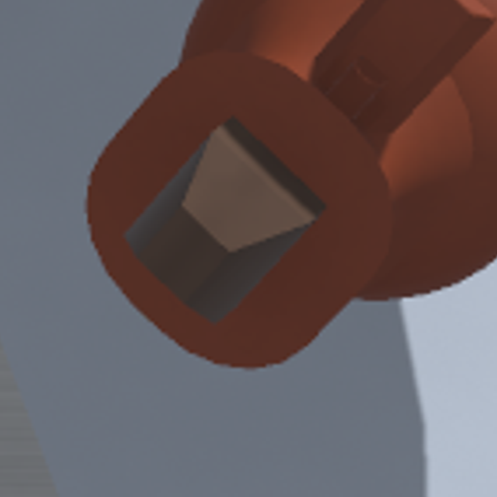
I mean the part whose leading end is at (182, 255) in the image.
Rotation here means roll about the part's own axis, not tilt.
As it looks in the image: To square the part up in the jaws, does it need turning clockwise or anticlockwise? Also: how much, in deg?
22 deg anticlockwise
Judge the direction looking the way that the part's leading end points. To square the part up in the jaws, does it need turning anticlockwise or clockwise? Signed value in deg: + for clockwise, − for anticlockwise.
+22
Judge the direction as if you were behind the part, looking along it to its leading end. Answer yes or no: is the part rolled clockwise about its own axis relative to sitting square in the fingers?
no
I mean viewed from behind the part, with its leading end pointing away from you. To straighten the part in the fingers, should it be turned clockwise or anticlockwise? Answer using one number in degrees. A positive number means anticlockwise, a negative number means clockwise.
-22
